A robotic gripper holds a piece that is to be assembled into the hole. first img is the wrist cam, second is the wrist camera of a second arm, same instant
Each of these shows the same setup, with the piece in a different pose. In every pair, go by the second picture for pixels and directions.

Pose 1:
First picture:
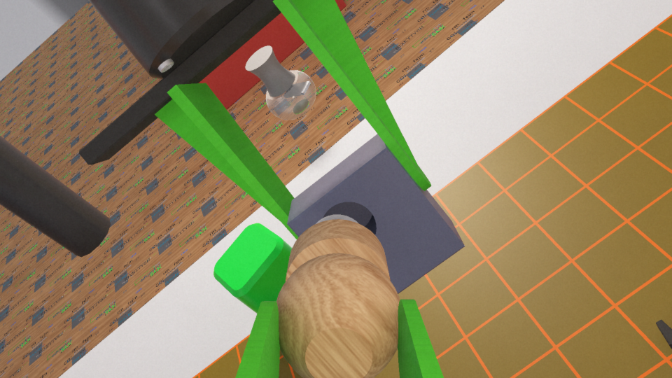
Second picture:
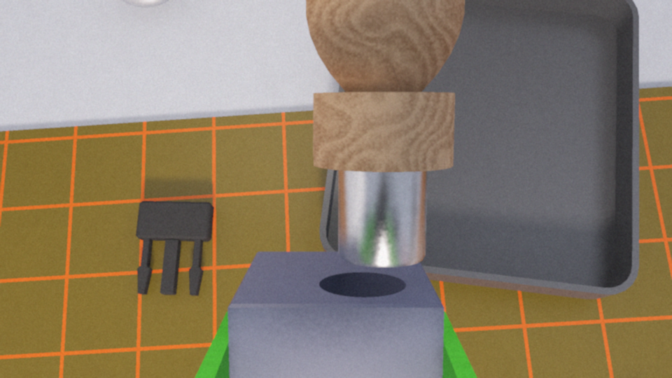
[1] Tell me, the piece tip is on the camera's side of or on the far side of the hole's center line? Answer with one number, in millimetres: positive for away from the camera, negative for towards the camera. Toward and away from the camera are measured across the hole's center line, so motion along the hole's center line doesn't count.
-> -1

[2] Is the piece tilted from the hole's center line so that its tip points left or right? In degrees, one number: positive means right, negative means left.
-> 0
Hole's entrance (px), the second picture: [362, 283]
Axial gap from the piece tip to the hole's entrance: 6 mm

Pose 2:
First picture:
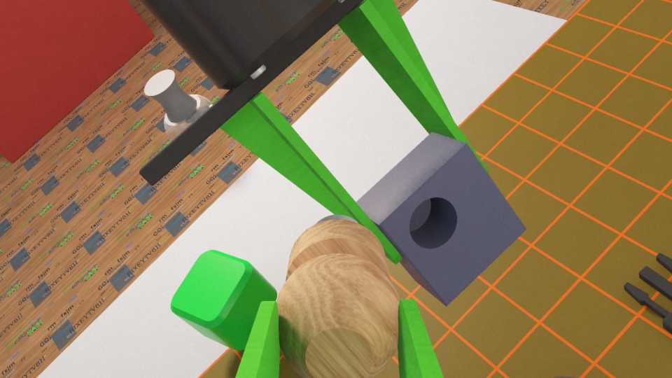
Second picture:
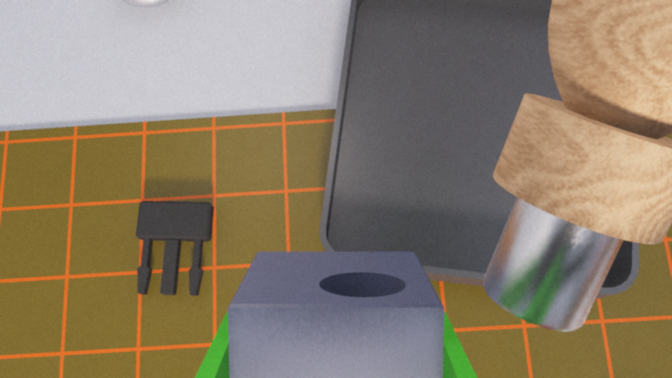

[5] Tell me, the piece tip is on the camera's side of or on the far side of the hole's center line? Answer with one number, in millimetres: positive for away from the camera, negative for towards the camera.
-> -16

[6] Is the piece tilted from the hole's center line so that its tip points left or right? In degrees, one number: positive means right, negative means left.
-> -18
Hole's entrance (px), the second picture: [362, 283]
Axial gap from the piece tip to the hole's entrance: 3 mm
